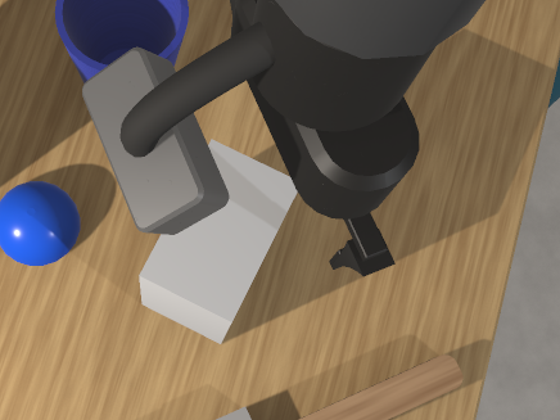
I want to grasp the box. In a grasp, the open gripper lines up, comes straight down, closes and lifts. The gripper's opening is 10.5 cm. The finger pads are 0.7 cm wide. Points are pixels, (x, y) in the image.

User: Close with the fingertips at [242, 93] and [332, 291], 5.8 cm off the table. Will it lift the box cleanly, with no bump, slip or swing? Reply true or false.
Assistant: false
